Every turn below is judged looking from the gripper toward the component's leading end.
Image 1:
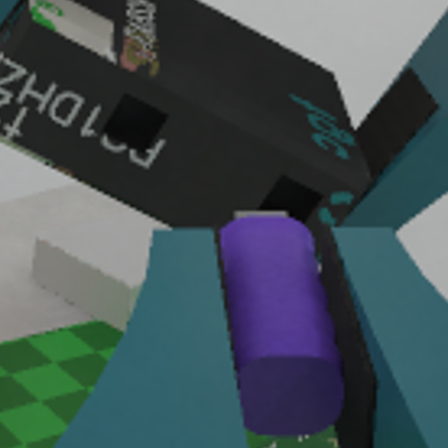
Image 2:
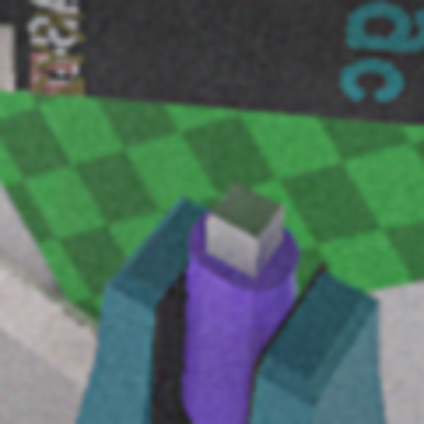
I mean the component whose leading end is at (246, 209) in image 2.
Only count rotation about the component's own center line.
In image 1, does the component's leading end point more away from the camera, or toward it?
Away
